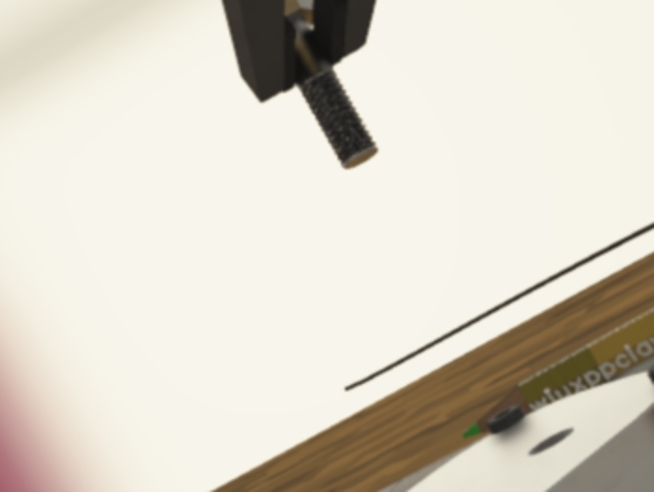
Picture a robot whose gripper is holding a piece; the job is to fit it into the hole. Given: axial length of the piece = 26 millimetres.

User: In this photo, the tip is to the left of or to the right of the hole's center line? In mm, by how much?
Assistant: left, 1.7 mm
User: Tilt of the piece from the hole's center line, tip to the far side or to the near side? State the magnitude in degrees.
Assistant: near side, 9°
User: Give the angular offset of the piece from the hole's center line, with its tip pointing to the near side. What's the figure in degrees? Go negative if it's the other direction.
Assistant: 9
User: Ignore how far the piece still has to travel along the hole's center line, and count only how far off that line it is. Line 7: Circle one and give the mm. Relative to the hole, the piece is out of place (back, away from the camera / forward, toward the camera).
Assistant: Back, away from the camera, 4.3 mm
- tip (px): [361, 159]
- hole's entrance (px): [550, 441]
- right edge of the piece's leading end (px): [379, 149]
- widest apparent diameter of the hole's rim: 53 px
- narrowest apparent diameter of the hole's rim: 10 px
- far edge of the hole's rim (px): [548, 437]
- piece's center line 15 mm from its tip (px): [311, 70]
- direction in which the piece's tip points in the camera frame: [0.45, 0.86, -0.25]
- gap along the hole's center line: 45.2 mm
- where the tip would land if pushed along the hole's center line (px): [536, 442]
